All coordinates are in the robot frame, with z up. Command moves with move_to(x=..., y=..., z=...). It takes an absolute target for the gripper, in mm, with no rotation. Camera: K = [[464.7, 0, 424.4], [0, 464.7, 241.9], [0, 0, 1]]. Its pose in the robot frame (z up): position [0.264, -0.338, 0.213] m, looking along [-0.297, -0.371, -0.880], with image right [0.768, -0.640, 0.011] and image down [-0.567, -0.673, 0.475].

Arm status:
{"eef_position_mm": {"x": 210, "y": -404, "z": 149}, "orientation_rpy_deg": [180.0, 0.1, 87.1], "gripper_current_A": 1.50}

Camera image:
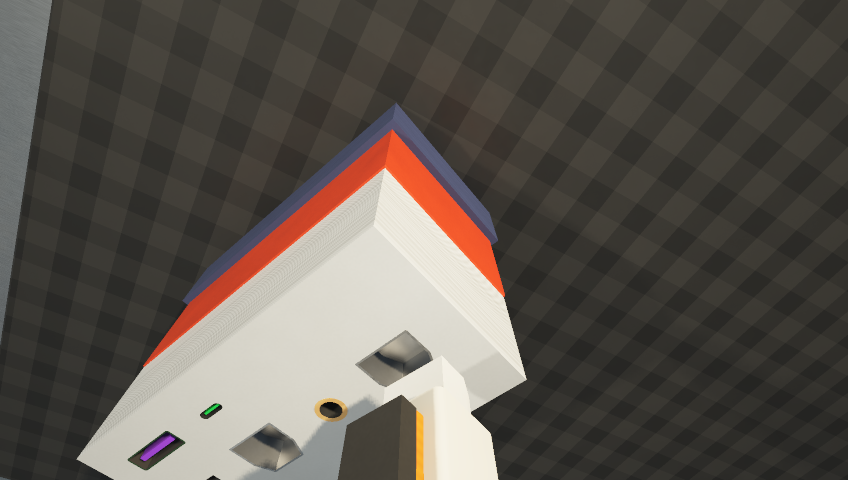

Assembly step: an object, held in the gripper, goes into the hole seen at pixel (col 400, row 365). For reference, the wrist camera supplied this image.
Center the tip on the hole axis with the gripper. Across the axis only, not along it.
move_to(x=199, y=-404, z=149)
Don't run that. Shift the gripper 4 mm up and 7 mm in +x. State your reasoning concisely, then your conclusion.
Now at {"x": 210, "y": -404, "z": 149}
Move by {"x": 7, "y": 0, "z": 4}
x: 210 + 7 = 217
y: -404 + 0 = -404
z: 149 + 4 = 153
Final answer: move_to(x=217, y=-404, z=153)
